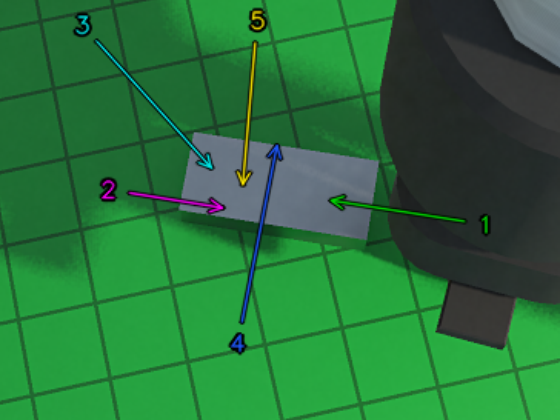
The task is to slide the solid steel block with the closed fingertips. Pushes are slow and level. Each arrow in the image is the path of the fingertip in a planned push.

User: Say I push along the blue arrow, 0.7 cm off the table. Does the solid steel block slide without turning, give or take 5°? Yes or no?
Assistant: No
